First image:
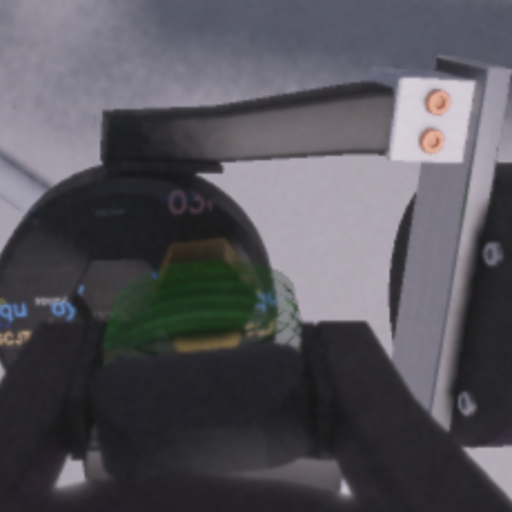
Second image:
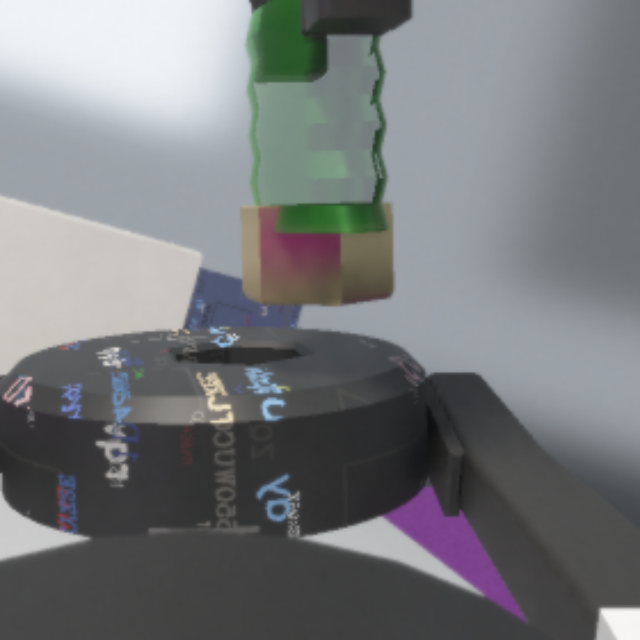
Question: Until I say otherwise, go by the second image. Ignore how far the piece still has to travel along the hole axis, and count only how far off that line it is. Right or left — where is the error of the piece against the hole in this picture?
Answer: Right
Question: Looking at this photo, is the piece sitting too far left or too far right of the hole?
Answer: It's sitting too far right.
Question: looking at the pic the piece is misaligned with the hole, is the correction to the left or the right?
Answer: to the left
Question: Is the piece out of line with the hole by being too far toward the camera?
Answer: Yes
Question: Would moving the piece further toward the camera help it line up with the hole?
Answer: No
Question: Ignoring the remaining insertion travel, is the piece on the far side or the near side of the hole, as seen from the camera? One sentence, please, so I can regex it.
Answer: It is on the near side.
